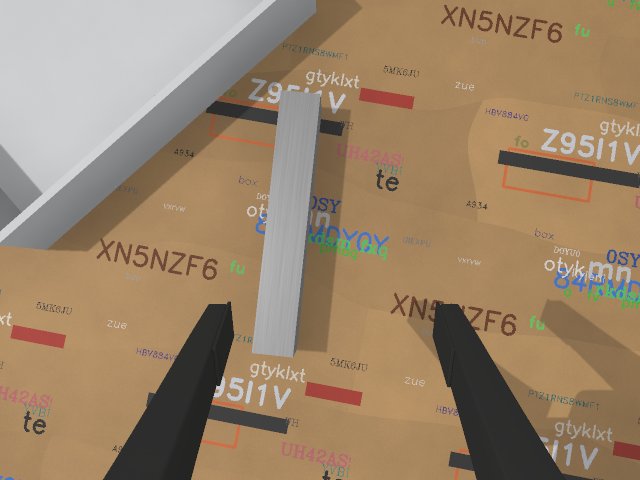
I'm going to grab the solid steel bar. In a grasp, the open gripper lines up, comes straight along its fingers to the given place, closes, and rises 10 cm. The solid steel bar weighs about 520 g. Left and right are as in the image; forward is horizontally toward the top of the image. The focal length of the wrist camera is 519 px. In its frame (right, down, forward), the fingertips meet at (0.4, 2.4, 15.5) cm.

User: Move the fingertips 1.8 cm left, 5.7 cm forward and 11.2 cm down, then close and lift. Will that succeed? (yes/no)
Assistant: yes

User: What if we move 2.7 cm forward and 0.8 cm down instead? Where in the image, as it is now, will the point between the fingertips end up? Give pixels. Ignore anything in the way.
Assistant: (332, 231)

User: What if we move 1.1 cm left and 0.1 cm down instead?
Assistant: (294, 318)

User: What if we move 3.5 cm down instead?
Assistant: (332, 311)
